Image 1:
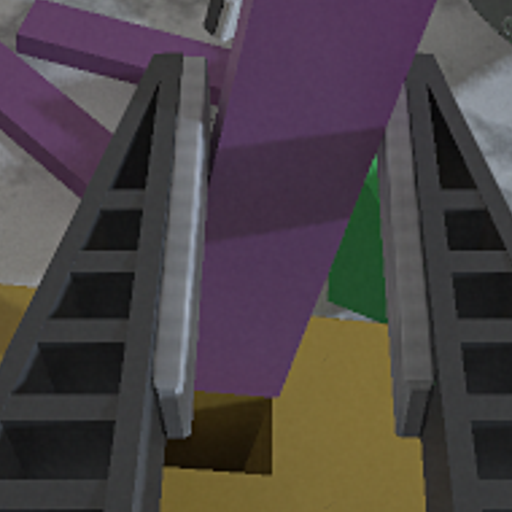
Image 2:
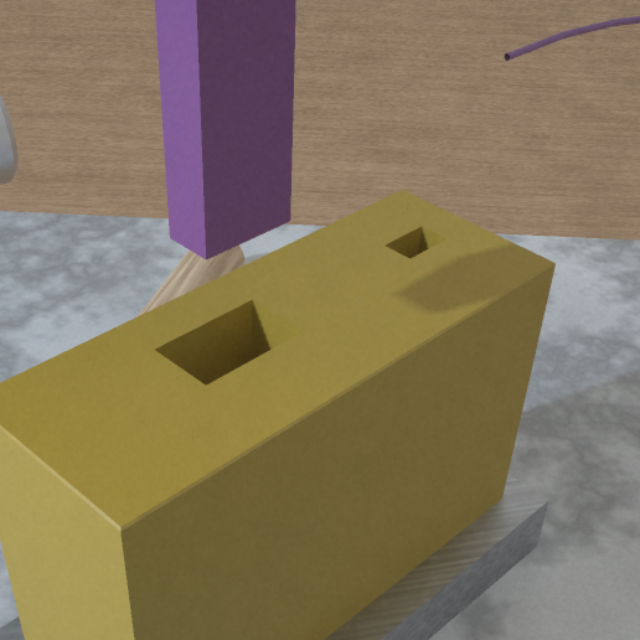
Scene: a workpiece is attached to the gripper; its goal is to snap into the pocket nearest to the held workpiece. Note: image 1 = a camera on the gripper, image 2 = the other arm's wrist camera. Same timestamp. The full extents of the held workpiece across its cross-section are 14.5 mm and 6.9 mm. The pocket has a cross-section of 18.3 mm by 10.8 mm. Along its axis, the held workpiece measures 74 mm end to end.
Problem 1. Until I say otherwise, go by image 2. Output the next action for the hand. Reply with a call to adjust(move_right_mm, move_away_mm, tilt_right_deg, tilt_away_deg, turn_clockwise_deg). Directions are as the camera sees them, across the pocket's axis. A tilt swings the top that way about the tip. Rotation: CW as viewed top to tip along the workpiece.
adjust(-0.4, -0.3, 0, 0, 0)
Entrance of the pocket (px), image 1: (205, 429)
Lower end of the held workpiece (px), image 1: (220, 366)
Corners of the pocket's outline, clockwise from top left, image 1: (141, 384), (272, 396), (271, 475), (132, 464)
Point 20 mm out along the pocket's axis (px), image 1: (228, 354)
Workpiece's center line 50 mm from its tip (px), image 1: (303, 101)
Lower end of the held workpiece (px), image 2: (231, 230)
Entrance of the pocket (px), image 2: (230, 340)
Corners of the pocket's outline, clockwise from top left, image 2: (154, 349), (252, 299), (304, 331), (206, 385)
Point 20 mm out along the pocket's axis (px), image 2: (227, 209)
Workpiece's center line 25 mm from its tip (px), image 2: (227, 30)
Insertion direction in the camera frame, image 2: [-0.04, 0.73, 0.68]
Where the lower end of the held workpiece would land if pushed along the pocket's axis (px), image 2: (233, 339)
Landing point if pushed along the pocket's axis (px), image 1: (201, 428)

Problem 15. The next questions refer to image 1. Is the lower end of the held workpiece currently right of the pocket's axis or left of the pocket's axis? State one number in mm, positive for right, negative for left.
-0.5
